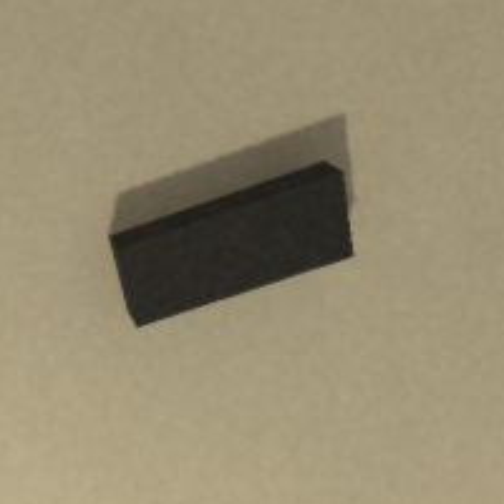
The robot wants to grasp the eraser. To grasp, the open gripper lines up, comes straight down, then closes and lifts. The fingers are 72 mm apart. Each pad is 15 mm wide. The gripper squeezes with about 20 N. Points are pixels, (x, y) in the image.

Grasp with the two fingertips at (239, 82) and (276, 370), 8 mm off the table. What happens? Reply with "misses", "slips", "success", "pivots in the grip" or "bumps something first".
success
